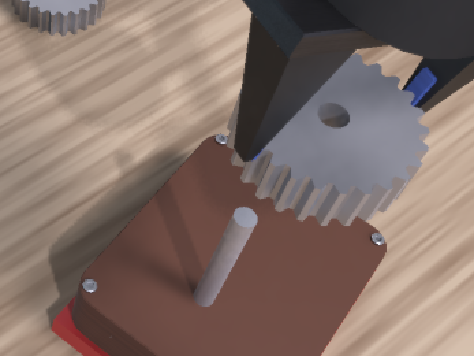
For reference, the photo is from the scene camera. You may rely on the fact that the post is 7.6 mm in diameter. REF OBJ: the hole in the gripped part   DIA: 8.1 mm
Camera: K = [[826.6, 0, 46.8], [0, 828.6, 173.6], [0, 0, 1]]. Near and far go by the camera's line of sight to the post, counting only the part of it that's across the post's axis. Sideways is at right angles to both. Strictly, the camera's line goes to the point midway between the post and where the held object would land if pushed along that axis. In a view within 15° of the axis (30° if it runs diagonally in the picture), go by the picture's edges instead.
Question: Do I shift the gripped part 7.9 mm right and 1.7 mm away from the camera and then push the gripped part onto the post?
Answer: Not yet. That move goes the wrong way. Swing the gripped part's rear end 3° away from the camera, pivoting on its leading end. Shift the gripped part 7.9 mm left and 1.7 mm away from the camera. Then guide it straight on.
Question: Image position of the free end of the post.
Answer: (245, 217)
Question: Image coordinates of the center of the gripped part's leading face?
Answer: (315, 149)
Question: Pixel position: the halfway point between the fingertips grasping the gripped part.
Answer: (319, 140)
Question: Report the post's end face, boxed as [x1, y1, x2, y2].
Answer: [233, 207, 257, 227]
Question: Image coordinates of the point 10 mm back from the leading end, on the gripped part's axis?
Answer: (327, 126)
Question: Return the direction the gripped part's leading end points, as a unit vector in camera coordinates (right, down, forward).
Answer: [-0.05, 0.56, 0.82]
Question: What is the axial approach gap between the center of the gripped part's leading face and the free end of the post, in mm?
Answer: 42.2 mm
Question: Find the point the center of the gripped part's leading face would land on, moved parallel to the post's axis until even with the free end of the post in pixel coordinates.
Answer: (266, 233)
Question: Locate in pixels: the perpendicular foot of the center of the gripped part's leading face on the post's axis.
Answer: (290, 131)
